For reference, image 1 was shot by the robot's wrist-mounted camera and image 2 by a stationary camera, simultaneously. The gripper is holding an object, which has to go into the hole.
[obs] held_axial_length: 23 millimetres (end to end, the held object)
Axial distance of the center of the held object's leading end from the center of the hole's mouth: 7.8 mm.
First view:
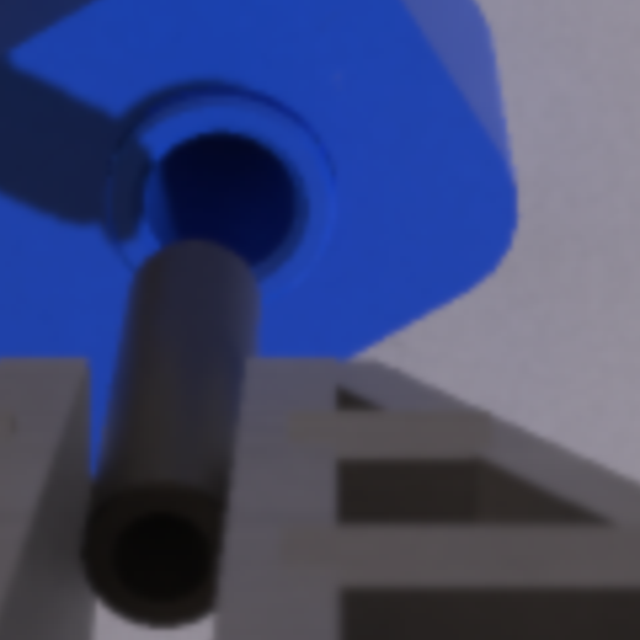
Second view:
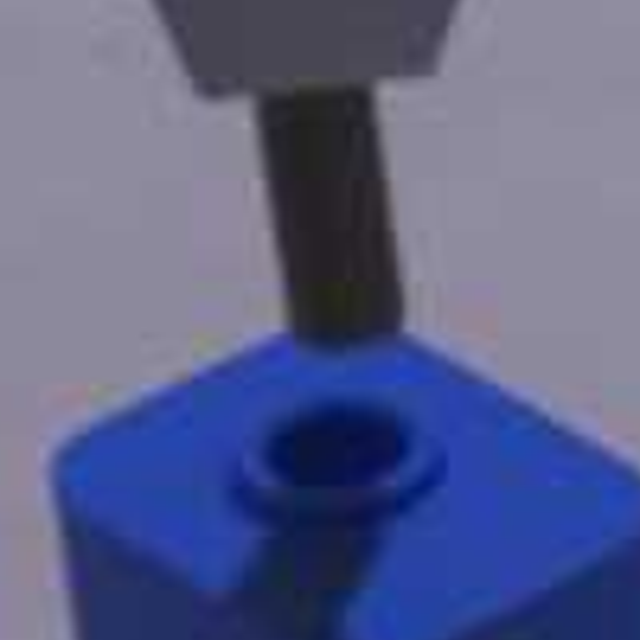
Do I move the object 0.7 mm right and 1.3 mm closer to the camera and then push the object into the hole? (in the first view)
Yes. It's already straight, so go ahead.
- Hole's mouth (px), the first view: (219, 207)
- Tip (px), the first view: (193, 303)
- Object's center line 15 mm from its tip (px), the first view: (174, 458)
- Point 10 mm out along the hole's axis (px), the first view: (210, 299)
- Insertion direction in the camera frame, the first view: [0.00, -0.24, 0.97]
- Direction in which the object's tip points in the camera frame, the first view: [0.00, -0.21, 0.98]
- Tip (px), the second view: (347, 318)
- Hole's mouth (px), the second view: (335, 442)
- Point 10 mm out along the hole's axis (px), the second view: (315, 274)
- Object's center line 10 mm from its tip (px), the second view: (321, 147)
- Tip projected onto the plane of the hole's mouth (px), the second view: (362, 447)
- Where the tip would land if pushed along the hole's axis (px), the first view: (202, 232)
